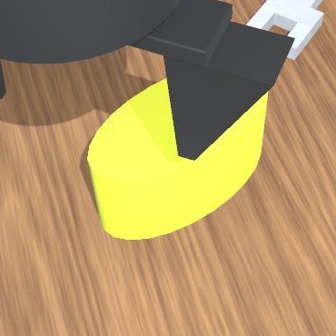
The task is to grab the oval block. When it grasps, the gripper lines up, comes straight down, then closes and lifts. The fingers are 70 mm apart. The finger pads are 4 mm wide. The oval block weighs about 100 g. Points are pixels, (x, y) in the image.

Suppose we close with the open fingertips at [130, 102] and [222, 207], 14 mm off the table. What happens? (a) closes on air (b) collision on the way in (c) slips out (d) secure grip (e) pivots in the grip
d
